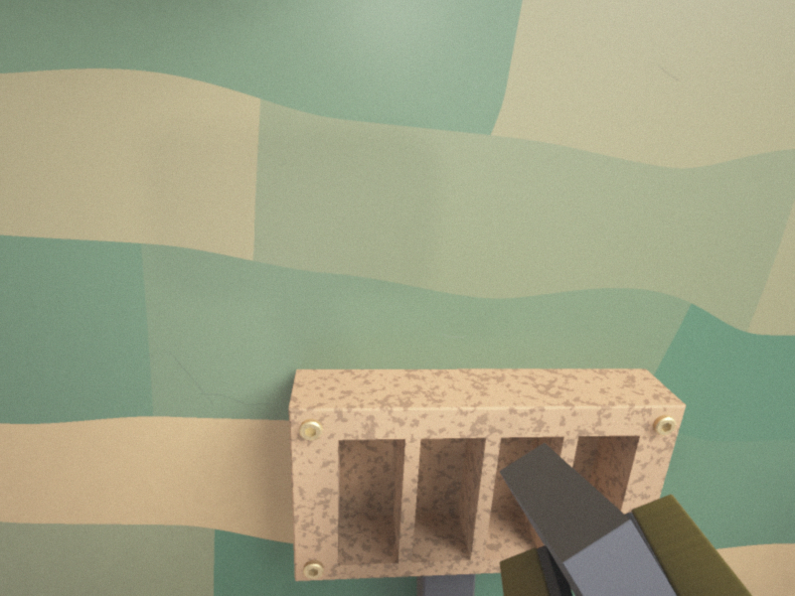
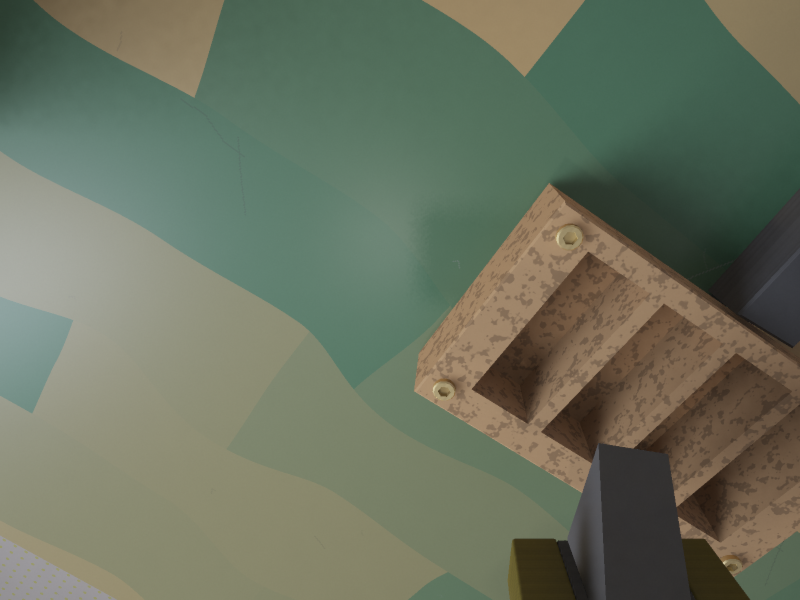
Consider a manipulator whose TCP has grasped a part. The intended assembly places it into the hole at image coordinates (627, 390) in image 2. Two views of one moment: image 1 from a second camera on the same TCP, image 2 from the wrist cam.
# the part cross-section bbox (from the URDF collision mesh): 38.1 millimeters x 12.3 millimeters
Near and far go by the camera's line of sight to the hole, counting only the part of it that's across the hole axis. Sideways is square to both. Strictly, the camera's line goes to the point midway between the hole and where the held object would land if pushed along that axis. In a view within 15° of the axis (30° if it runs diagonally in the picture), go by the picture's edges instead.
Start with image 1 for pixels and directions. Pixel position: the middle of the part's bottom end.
(564, 526)

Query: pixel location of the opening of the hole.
(522, 501)

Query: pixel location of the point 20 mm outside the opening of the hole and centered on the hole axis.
(547, 560)

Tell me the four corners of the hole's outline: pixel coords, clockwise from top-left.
(500, 437), (564, 436), (541, 557), (483, 559)

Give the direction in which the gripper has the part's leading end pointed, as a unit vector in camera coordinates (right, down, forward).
[-0.05, -0.02, 1.00]

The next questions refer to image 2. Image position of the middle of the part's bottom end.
(611, 500)

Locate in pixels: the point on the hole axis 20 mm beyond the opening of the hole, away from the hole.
(655, 442)

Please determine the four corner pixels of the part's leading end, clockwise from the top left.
(598, 442), (668, 453), (622, 547), (567, 536)

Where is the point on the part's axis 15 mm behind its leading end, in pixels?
(616, 572)

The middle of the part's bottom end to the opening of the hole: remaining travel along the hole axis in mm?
24.0 mm

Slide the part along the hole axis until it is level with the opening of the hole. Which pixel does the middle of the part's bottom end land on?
(585, 430)

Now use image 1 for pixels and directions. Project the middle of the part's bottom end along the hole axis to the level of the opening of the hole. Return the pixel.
(529, 458)

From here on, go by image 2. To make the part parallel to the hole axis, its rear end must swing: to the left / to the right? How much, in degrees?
right, 15.8 deg

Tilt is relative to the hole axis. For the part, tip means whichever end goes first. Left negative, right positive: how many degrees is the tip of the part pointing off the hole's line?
15.8°

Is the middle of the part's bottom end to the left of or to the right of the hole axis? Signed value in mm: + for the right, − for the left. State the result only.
-12.9

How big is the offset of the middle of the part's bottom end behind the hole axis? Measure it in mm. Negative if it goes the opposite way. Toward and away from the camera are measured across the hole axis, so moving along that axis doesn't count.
7.1

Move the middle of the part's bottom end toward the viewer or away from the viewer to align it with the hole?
toward

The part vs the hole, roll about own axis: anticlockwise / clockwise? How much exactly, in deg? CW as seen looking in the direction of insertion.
anticlockwise, 32.7 deg

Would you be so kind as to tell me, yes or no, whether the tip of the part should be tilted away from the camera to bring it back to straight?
Yes

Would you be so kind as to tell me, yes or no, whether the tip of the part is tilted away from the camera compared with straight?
No

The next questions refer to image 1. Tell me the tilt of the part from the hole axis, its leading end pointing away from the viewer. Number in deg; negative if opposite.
18.9

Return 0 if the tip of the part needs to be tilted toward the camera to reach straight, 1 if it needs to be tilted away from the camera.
0
